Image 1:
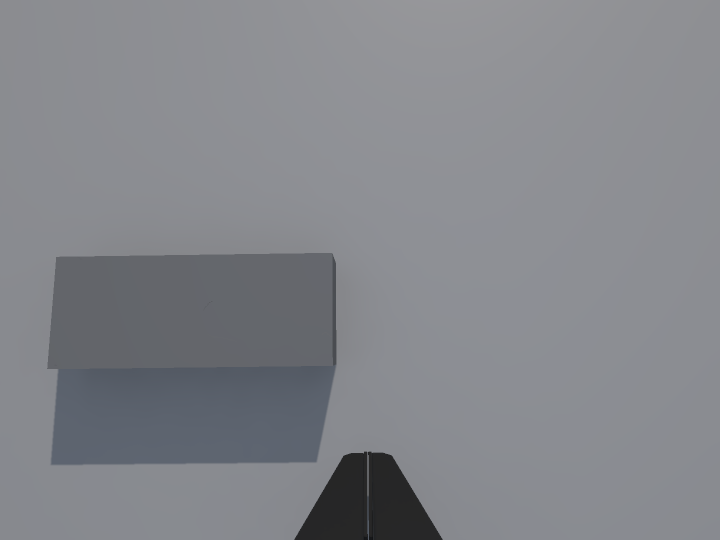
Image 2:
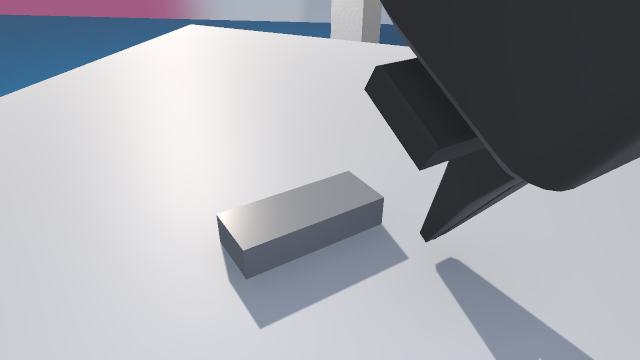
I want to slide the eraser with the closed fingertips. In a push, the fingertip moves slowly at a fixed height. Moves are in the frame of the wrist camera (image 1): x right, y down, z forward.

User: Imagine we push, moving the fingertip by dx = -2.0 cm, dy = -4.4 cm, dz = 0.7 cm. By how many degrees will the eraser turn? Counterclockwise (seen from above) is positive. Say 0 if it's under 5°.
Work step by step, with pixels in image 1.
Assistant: The push goes from [367, 459] to [280, 253].
In image 1, it goes mostly up.
The center of mass is at [201, 312].
The push's line passes right of the center of mass.
Pushing up, right of the center of mass, turns it counterclockwise.
Answer: 39
